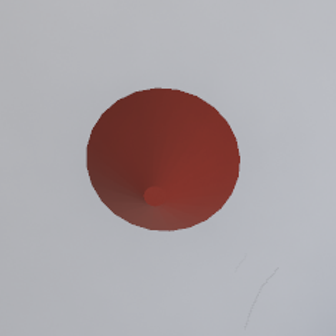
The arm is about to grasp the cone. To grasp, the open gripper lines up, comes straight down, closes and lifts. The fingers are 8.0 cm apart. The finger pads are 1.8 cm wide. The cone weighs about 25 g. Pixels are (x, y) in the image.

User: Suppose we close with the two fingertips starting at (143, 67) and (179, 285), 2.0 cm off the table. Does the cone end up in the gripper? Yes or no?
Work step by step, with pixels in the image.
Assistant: Way in: clear.
The fingers overlap it by 0.9 cm from their tips.
They meet a corner or a slope.
That's too steep for friction to hold.
Answer: No
